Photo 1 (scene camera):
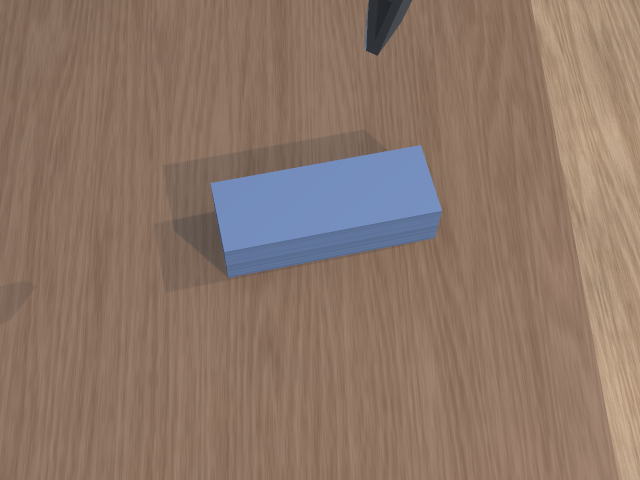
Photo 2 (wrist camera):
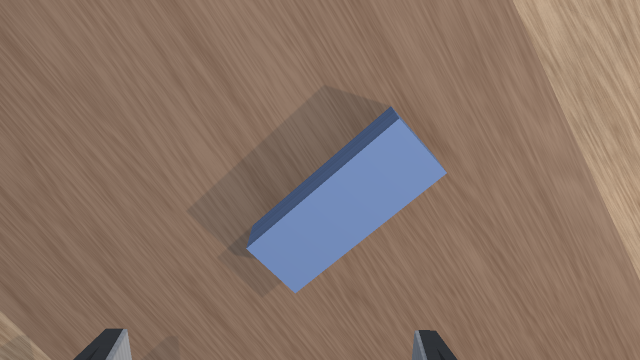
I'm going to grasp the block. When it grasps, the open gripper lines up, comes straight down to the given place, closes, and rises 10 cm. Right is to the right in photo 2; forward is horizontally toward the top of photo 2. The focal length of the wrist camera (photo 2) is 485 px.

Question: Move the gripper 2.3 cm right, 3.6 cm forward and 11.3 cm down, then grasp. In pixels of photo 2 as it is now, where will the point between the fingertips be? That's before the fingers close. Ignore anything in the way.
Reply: [345, 108]

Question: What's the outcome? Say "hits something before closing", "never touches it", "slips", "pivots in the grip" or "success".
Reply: slips

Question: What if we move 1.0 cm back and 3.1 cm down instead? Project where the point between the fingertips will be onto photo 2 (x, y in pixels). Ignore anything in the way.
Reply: [281, 313]
